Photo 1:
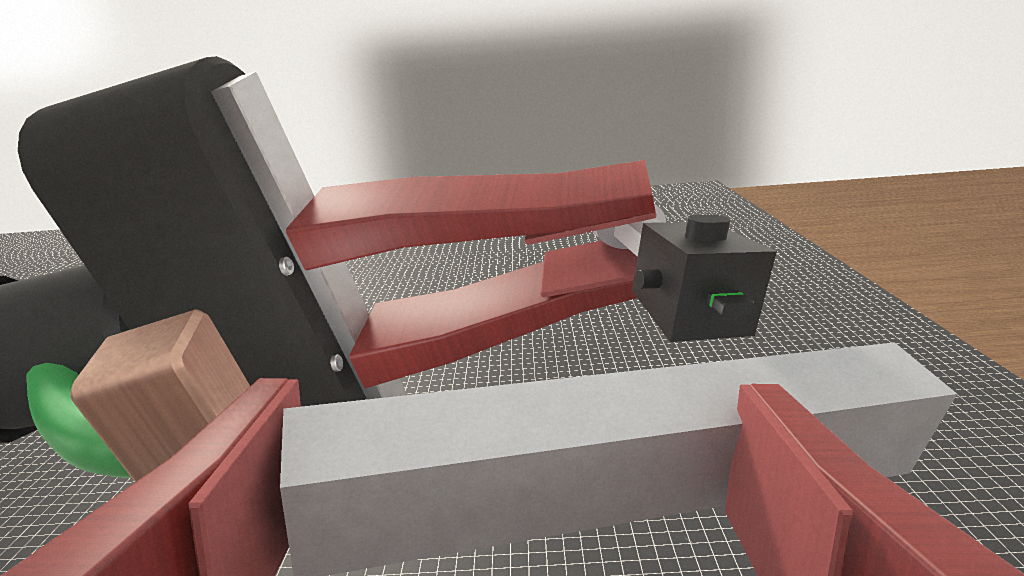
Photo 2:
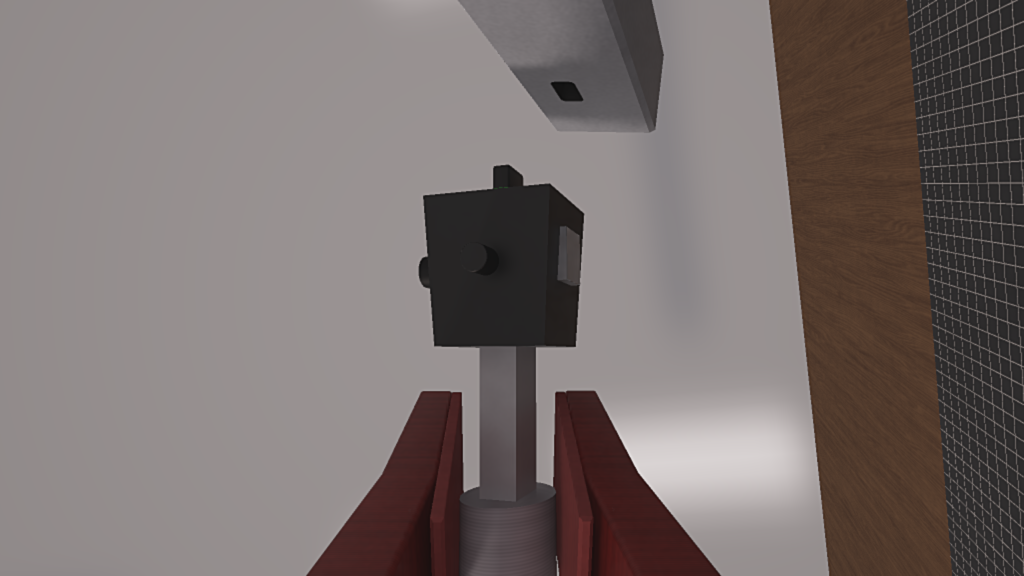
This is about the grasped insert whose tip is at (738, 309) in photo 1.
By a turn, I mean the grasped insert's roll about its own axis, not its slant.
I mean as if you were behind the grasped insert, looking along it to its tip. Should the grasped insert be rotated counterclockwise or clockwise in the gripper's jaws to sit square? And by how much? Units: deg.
clockwise, 21 deg
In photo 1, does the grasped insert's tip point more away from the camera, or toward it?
toward
